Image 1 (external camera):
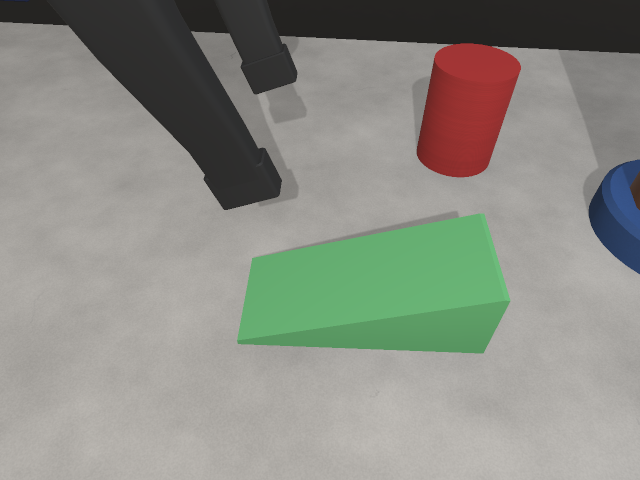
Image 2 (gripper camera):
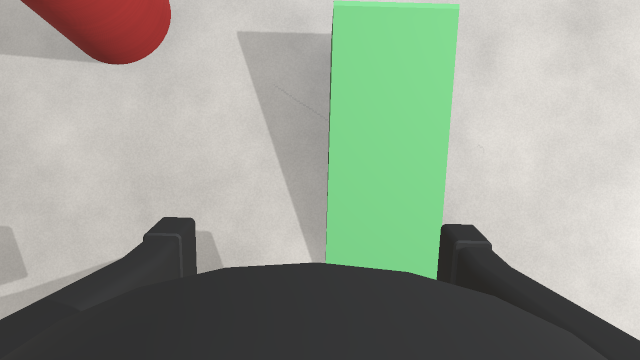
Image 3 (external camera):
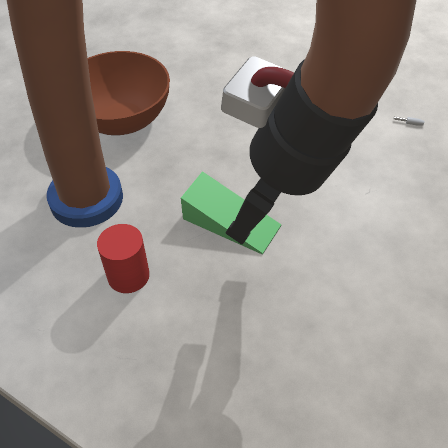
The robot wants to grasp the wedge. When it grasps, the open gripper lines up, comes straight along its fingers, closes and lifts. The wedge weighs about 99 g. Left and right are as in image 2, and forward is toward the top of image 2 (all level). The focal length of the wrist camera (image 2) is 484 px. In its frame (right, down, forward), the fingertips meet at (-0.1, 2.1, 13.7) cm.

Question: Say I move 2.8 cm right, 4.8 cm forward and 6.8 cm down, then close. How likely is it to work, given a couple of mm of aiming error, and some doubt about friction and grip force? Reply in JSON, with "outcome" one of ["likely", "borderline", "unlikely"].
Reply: {"outcome": "likely"}

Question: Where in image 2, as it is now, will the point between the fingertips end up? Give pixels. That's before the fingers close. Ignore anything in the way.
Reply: (381, 138)

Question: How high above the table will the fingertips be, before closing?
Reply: 0.8 cm
